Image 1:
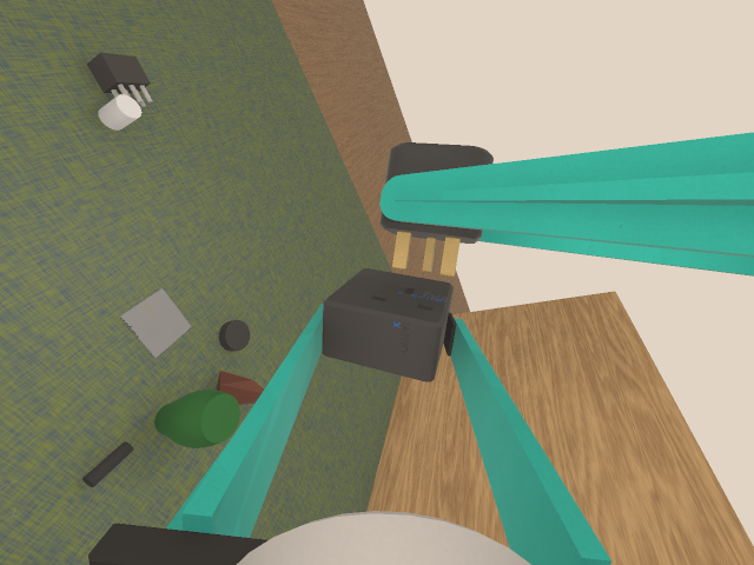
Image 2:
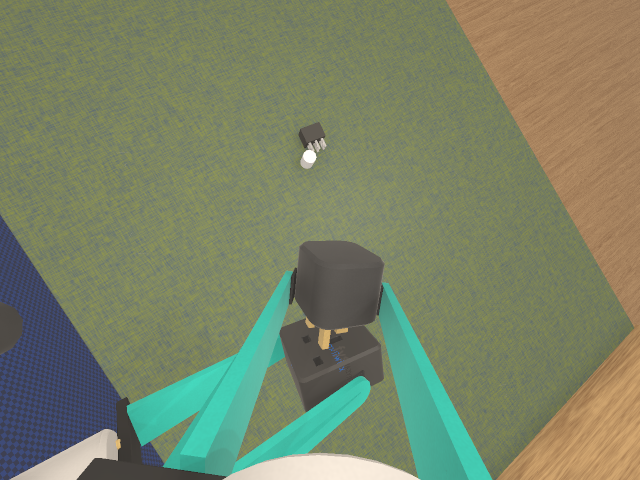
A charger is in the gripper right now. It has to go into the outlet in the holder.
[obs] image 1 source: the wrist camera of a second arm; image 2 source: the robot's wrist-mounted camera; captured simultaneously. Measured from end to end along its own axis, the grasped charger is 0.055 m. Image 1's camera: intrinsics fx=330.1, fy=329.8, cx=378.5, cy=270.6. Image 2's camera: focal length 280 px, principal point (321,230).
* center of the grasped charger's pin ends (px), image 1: (425,271)
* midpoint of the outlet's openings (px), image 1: (406,295)
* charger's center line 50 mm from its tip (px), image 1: (440,168)
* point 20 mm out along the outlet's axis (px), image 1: (410,256)
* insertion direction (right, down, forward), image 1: [-0.08, 0.94, 0.32]
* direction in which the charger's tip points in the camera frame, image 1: [-0.14, 0.99, 0.05]
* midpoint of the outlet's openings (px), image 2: (325,343)
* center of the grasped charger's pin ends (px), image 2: (330,333)
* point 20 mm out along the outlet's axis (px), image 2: (320,319)
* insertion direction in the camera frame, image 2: [0.15, 0.93, 0.34]
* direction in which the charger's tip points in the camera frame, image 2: [-0.11, 0.97, 0.22]
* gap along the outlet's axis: 13.1 mm
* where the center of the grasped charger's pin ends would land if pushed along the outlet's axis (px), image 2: (332,349)
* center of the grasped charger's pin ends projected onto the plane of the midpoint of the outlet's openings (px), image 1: (422,296)
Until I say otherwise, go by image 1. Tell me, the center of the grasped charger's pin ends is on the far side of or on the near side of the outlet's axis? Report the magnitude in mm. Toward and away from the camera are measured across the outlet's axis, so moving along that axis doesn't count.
far side, 1.3 mm
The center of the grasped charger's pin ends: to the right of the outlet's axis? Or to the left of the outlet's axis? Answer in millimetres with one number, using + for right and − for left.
7.8
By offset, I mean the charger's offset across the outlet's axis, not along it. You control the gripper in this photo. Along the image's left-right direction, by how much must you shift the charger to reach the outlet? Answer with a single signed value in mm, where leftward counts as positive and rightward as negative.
+7.8 mm
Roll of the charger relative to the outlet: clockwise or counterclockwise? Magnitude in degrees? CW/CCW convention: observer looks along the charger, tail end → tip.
counterclockwise, 1°
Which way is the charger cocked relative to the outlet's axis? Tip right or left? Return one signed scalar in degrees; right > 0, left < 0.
-1
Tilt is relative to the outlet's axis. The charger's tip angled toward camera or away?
toward
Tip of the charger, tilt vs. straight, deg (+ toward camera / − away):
16°
